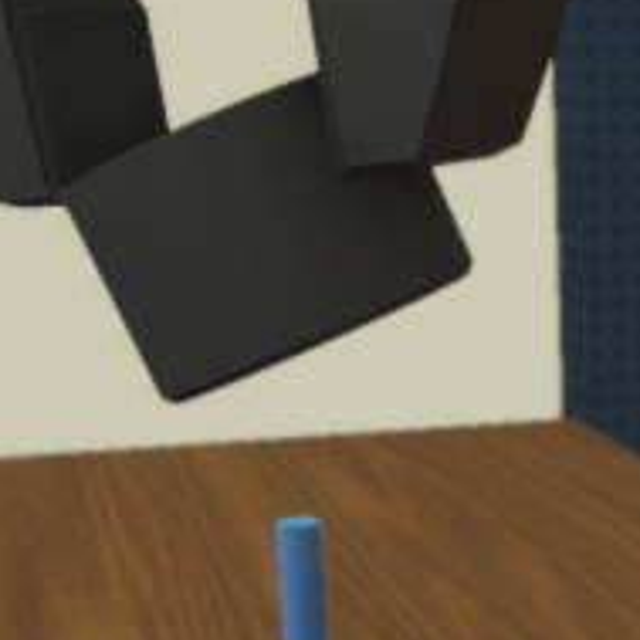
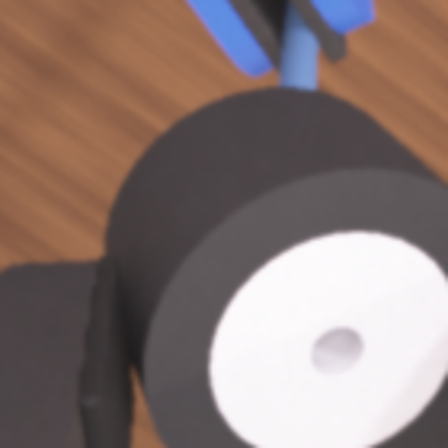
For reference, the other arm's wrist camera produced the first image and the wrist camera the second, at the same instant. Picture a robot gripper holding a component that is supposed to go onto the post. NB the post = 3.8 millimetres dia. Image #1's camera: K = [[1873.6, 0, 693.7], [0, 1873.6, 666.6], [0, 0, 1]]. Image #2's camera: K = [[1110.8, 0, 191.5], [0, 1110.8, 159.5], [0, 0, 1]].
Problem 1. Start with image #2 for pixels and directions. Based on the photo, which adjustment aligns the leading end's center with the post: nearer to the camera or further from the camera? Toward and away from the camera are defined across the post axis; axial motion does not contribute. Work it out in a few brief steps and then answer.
Image #2: leading end at (262, 238), post at (294, 123)
Image #1: leading end at (323, 338), post at (298, 521)
Let g be the gap along the axis, d the offset away from image #2's camera, and s the offset to the right in image #2
s ≈ -2.0 mm
In image #2 it looks 10.3 mm out along the axis: 0.53 g + 0.85 d + 0.02 s = 10.3
In image #1 it looks 15.4 mm out along the axis: 0.97 g + 0.16 d + 0.16 s = 15.4
Solving: g = 15.8 mm, d = 2.3 mm
Answer: nearer

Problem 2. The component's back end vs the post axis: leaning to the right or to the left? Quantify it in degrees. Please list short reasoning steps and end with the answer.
Leading end at (262, 238)
10 mm back along its center line: (299, 293)
If it were straight, that would be at (255, 315)
The difference has a component of 41.6 px to the right
At about 12.58 px/mm, that's 41.6 / 12.58 = 3.3 mm
Its back end leans asin(3.3 / 10) = 19° that way, so its leading end points to the left
Answer: right, 19°

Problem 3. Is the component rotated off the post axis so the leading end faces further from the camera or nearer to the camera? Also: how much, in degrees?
further, 12°

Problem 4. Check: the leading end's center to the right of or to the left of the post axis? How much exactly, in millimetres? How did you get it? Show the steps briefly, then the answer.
Leading end at (262, 238), post at (294, 123)
Gap along the axis ≈ 15.7 mm
Pushed straight on, it lands at (272, 141)
Its miss has a component of 20.8 px to the left
Scale that way ≈ 10.18 px/mm
Offset = 20.8 / 10.18 = 2.0 mm
Answer: left, 2.0 mm

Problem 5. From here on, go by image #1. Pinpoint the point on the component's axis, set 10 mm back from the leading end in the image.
(270, 226)

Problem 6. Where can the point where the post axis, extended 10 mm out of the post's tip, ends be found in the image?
(290, 407)

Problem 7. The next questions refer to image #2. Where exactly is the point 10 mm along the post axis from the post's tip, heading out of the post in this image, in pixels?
(290, 181)

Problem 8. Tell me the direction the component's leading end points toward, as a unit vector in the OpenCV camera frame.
[-0.23, -0.37, 0.90]

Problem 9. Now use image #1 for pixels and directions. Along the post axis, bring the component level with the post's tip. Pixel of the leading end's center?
(334, 519)
